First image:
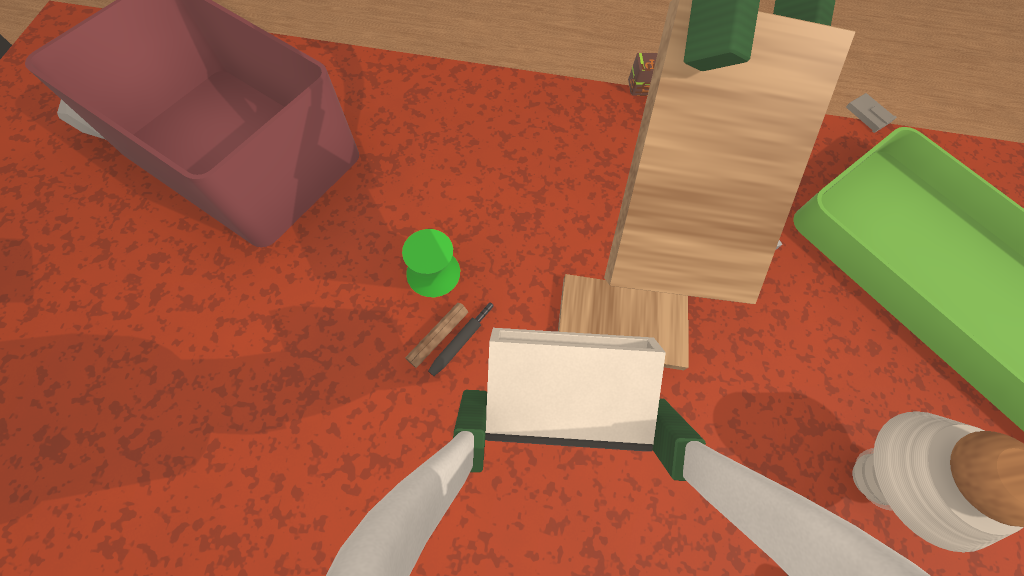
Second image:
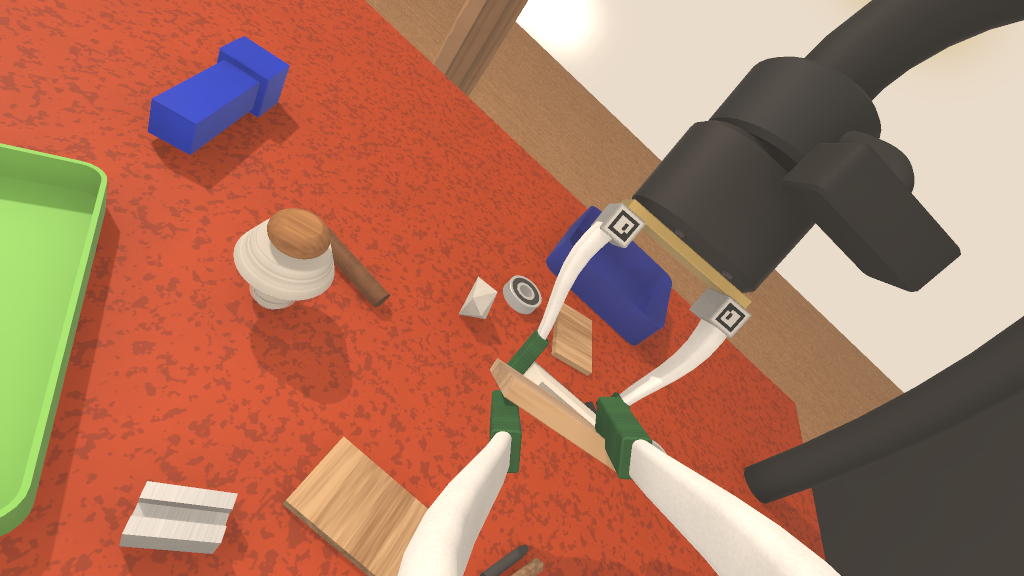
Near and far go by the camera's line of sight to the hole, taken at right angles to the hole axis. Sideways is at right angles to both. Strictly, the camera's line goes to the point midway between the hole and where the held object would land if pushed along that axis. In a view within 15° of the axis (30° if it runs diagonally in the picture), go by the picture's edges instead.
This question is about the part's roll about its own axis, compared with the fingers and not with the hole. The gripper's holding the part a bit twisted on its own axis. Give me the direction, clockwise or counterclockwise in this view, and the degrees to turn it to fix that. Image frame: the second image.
Counterclockwise, 30°

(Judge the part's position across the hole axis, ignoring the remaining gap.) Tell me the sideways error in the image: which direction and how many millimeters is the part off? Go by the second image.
Left, 9.7 mm

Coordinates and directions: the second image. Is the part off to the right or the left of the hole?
It's off to the left.

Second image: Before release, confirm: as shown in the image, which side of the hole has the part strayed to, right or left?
Left

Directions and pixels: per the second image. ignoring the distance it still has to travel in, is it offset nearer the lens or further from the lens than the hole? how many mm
nearer the lens, 28.5 mm

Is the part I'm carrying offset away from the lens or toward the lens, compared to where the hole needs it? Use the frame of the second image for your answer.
It's offset toward the lens.

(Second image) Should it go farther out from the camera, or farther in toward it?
Farther out from the camera, 28.5 mm.

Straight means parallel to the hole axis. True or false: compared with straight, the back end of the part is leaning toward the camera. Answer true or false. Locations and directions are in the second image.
true

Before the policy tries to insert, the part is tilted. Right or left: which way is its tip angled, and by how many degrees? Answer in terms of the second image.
Left, 5 degrees

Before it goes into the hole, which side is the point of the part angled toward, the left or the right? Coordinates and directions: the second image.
It's angled toward the left.

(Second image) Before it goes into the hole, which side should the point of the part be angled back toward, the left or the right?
It should be angled back toward the right.

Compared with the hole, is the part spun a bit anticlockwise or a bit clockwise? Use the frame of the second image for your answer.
anticlockwise
